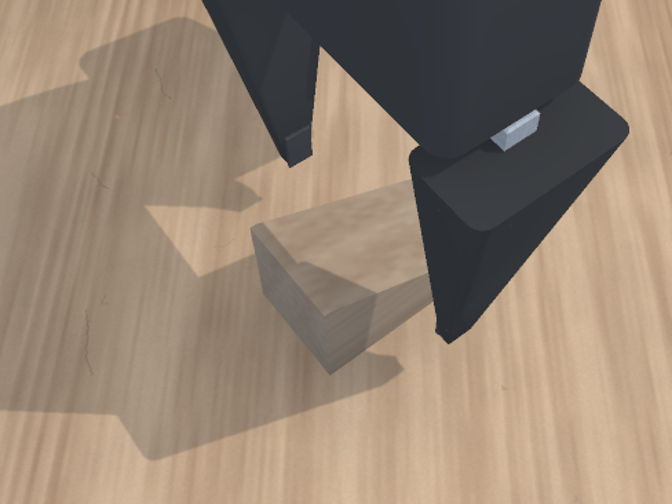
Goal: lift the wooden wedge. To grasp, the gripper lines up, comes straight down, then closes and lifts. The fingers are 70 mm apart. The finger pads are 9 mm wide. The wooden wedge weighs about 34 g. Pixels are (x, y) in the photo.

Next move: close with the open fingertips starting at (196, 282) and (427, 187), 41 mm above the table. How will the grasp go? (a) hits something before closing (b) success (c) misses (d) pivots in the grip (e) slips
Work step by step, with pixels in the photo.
Way in: clear.
Between the pads: nothing. They close 3 mm short of it.
Answer: c
